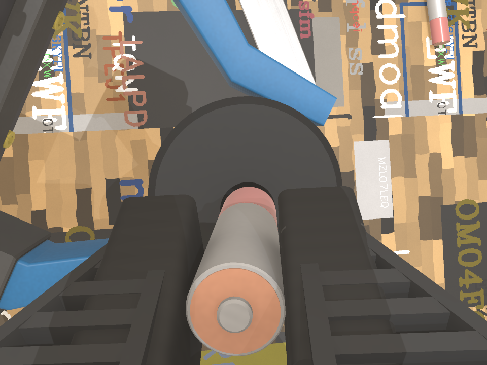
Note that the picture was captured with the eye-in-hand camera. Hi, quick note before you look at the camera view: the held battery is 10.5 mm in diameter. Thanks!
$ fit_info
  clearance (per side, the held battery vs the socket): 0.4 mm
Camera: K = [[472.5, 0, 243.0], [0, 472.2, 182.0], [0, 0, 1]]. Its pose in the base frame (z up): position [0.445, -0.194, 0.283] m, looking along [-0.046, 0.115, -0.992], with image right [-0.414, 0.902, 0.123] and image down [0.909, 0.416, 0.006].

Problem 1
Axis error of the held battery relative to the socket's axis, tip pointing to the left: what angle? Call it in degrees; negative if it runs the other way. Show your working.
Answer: Tip at (249, 212)
30 mm back along its center line: (241, 265)
If it were straight, that would be at (266, 257)
The difference has a component of 25.1 px to the left
At about 7.51 px/mm, that's 25.1 / 7.51 = 3.3 mm
Its rear end leans asin(3.3 / 30) = 6° that way, so its tip points to the right
=> -6
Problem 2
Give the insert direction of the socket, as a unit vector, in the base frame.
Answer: [-0.14, 0.00, -0.99]
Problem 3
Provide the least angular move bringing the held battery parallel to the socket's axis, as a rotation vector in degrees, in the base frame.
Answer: [-5, -5, 1]
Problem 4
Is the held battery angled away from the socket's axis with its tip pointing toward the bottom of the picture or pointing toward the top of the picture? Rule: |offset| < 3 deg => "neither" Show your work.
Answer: Tip at (249, 212)
30 mm back along its center line: (241, 265)
If it were straight, that would be at (266, 257)
The difference has a component of 8.3 px toward the bottom of the picture
At about 7.29 px/mm, that's 8.3 / 7.29 = 1.1 mm
Its rear end leans asin(1.1 / 30) = 2° that way, so its tip points toward the top of the picture
=> neither
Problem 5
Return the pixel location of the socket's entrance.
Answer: (247, 209)
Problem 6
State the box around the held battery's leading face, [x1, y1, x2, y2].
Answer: [223, 187, 274, 237]
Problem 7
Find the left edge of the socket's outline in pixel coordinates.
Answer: (220, 209)
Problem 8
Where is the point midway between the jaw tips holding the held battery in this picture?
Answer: (240, 238)
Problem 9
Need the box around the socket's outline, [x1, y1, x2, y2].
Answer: [220, 182, 275, 236]
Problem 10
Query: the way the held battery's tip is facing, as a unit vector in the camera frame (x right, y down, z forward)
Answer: [0.04, -0.17, 0.98]
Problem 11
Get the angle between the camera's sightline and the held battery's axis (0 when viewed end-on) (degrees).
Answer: 14 deg
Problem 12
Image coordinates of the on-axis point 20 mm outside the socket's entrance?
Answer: (257, 233)
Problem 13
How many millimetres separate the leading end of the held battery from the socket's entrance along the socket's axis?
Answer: Unclear when looking along the axis: roughly 0 to 7 mm. A look from the side would help.
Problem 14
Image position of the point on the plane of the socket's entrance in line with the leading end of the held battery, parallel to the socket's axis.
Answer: (247, 209)
